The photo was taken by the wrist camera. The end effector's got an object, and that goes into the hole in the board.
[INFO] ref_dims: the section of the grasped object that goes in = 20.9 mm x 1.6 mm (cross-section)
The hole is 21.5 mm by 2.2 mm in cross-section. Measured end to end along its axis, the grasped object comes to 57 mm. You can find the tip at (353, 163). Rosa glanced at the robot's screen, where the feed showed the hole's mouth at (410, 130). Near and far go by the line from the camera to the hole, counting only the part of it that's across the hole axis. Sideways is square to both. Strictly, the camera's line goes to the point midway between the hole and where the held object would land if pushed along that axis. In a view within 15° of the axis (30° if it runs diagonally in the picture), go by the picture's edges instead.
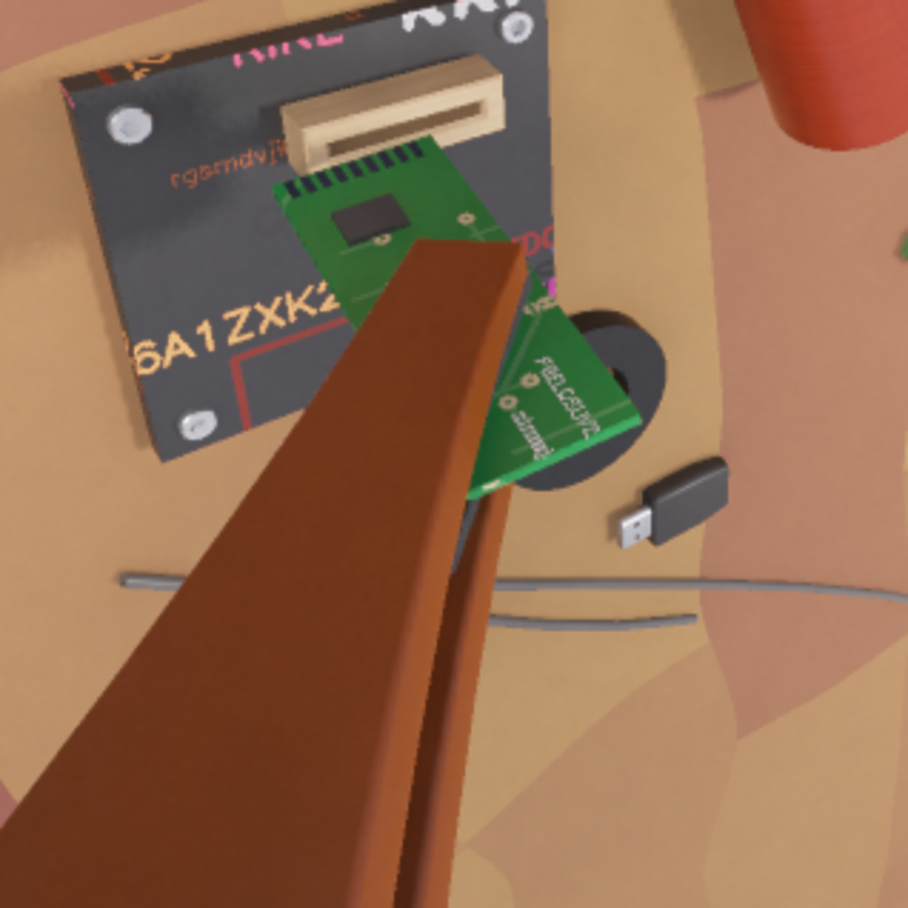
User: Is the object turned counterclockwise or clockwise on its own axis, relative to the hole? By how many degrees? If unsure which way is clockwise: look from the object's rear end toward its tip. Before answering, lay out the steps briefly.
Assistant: Across its tip, its midline runs from (271, 190) to (431, 138)
Matched to the hole, that would run from (270, 184) to (431, 143)
So it's rolled about 5° counterclockwise
Answer: Counterclockwise, 5°
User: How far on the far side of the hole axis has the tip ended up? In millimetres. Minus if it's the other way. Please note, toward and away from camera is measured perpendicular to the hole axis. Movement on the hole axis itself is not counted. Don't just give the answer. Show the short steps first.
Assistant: Tip at (353, 163), hole at (410, 130)
Gap along the axis ≈ 2.9 mm
Pushed straight in, it lands at (344, 153)
Its miss has a component of 25.9 px towards the camera
Scale that way ≈ 6.2 px/mm
Offset = 25.9 / 6.2 = 4.2 mm
Answer: -4.2
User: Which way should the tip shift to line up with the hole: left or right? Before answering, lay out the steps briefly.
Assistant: Tip at (353, 163), hole at (410, 130)
Gap along the axis ≈ 2.9 mm
Pushed straight in, it lands at (344, 153)
Its miss has a component of 63.5 px left
Scale that way ≈ 7.75 px/mm
Offset = 63.5 / 7.75 = 8.2 mm
Answer: Right
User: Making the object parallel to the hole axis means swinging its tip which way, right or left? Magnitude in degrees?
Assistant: Left, 6°
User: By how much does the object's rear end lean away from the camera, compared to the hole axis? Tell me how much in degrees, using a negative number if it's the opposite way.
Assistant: +1
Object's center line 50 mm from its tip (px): (522, 414)
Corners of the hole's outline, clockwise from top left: (330, 145), (483, 102), (483, 115), (332, 159)
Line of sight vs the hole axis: 38°
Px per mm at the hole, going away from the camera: 6.1
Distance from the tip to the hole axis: 9.2 mm
